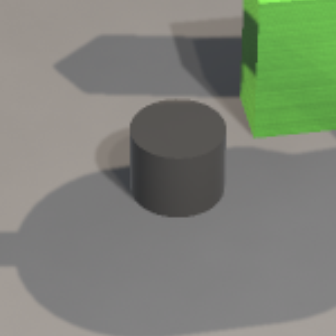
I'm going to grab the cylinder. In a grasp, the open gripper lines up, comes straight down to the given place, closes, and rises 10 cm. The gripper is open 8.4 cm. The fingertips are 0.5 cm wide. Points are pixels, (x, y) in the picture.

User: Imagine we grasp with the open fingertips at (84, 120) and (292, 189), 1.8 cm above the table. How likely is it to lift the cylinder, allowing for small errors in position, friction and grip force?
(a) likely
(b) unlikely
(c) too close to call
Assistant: a
